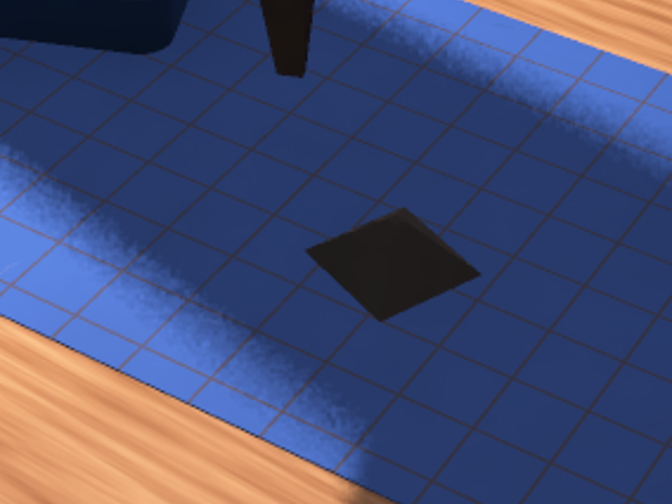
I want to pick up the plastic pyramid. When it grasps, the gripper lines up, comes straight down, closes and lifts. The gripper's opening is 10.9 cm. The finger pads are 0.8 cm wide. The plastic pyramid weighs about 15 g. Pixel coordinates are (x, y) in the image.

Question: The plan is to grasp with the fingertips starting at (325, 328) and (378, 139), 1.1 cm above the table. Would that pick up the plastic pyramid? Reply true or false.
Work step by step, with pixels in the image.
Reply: Way in: clear.
The fingers overlap it by 0.4 cm from their tips.
They meet a corner or a slope.
That's too steep for friction to hold.
Answer: false
